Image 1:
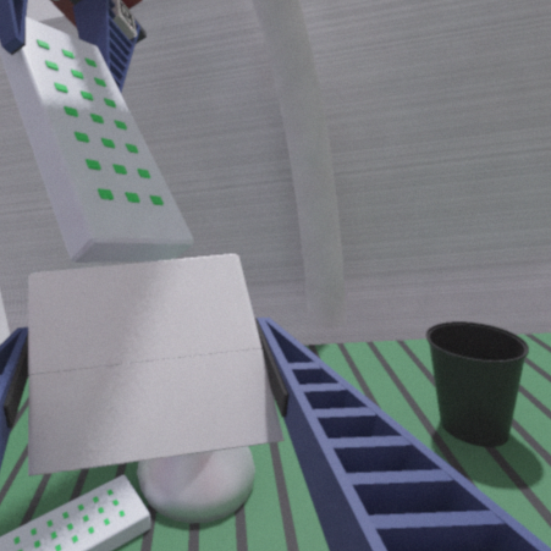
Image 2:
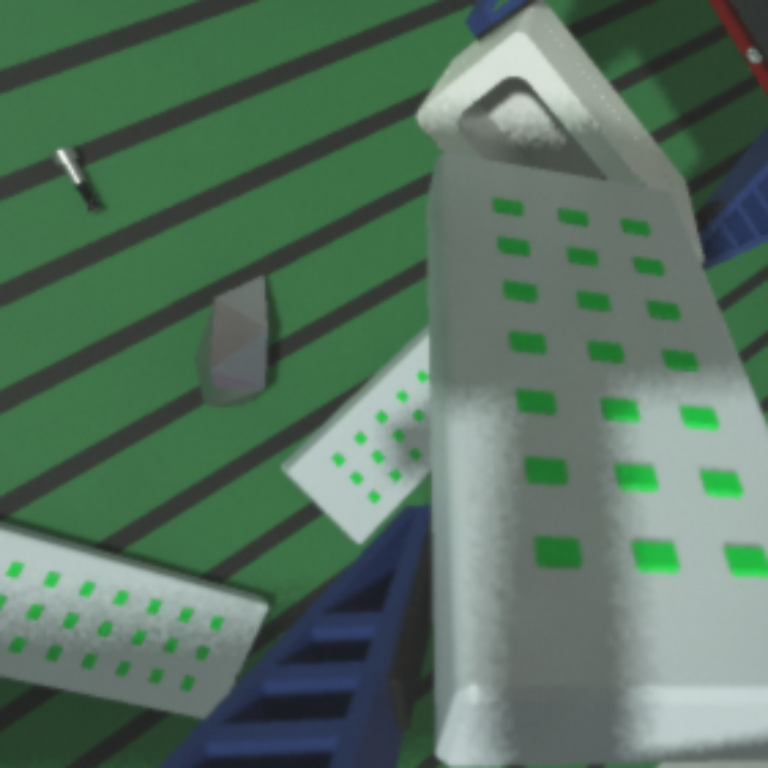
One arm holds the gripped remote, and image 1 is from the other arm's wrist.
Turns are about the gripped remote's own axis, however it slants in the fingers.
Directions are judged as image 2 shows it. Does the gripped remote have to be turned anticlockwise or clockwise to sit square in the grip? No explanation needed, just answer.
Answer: anticlockwise
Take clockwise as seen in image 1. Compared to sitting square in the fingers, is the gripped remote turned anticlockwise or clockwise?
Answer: anticlockwise
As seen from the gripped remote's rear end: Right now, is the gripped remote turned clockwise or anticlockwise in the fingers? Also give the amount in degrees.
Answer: clockwise, 19 degrees
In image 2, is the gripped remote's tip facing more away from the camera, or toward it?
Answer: away
